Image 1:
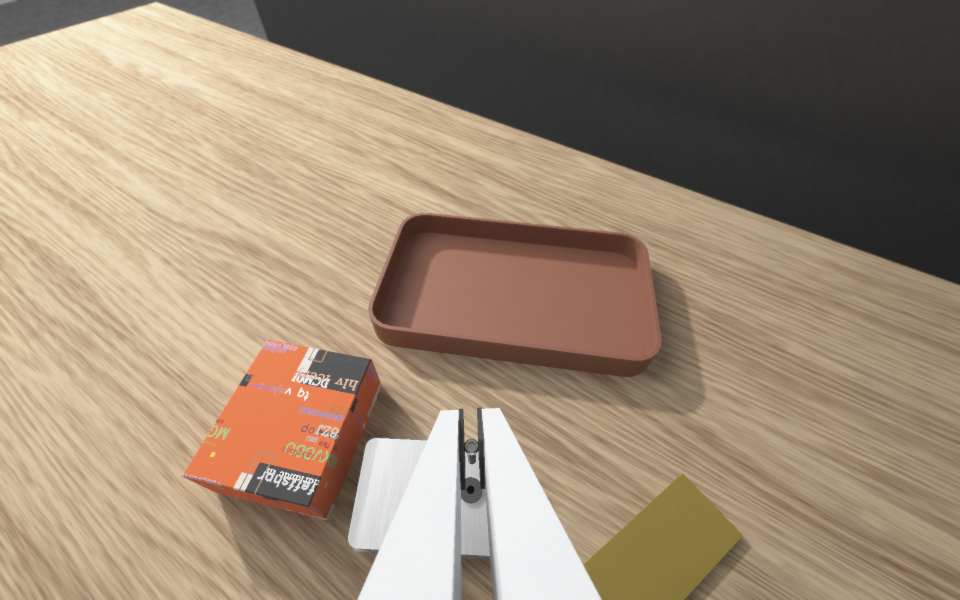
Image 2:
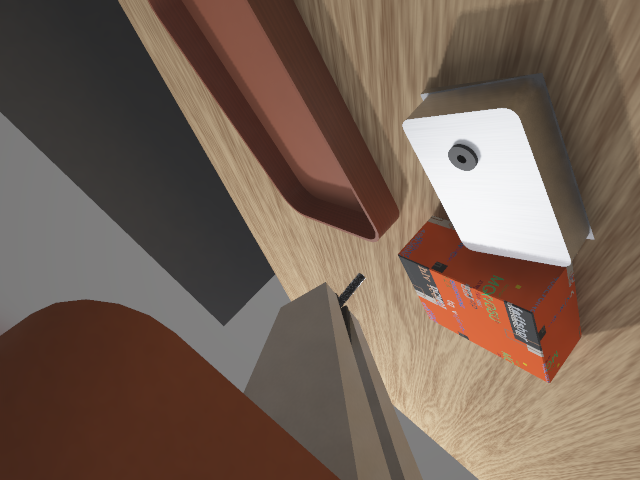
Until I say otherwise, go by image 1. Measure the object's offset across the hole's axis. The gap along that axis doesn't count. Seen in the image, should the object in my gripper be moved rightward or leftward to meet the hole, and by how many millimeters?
Leftward, 1.2 mm
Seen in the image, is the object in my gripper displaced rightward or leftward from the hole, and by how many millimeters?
Rightward, 1.2 mm
